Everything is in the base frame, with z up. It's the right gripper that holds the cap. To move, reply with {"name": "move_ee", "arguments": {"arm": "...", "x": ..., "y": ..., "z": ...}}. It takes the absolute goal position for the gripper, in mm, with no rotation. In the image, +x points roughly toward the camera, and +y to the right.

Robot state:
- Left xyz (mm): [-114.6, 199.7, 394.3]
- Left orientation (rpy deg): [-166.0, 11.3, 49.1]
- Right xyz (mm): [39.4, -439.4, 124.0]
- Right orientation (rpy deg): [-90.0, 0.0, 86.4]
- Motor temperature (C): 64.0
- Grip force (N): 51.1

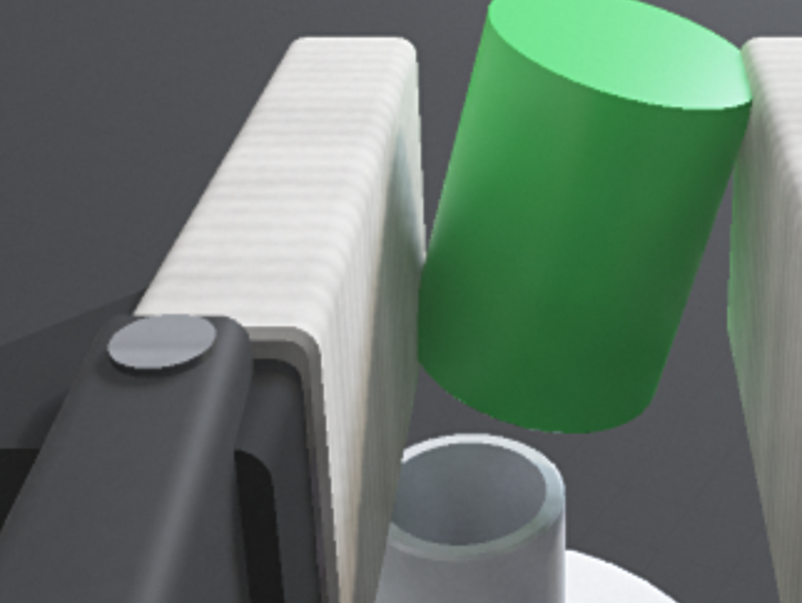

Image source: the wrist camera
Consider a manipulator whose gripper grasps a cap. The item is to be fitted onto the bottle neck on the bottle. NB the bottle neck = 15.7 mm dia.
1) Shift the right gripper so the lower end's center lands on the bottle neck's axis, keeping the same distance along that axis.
{"name": "move_ee", "arguments": {"arm": "right", "x": 44.5, "y": -445.0, "z": 124.0}}
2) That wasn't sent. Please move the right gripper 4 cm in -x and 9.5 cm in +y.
{"name": "move_ee", "arguments": {"arm": "right", "x": -0.6, "y": -344.4, "z": 124.0}}
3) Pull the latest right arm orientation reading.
[-90.0, 0.0, 86.4]
